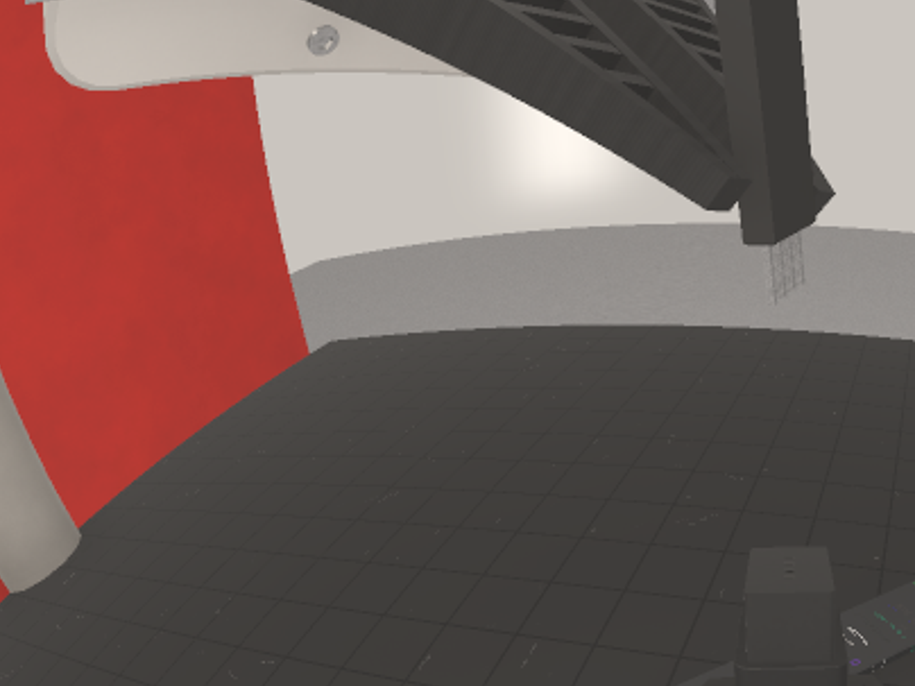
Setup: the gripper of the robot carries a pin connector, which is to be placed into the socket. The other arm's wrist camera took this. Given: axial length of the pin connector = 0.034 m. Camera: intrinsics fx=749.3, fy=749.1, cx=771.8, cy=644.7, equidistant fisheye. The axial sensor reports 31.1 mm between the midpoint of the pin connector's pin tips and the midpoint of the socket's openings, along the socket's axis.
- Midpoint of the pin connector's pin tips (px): (787, 294)
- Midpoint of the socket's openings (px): (789, 567)
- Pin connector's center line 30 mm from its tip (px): (760, 24)
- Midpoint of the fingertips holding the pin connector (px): (776, 200)
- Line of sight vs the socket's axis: 72°
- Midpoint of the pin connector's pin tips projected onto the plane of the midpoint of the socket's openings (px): (793, 562)
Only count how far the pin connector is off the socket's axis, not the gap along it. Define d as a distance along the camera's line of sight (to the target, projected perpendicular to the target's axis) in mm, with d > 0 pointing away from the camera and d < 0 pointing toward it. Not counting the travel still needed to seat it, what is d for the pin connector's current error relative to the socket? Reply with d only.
1.9
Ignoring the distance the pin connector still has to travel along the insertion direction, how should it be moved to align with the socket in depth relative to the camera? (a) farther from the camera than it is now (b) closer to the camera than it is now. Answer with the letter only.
b
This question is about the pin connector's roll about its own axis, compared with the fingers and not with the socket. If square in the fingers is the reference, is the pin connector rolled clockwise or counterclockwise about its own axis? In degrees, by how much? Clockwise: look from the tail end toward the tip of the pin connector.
Counterclockwise, 9°
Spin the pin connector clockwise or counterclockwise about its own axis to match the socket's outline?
Counterclockwise
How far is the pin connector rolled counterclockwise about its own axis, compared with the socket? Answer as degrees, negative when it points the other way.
-25
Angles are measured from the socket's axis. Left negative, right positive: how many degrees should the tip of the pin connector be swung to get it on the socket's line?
-4°
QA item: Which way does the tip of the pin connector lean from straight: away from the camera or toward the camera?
The tip leans 20° away from the camera.
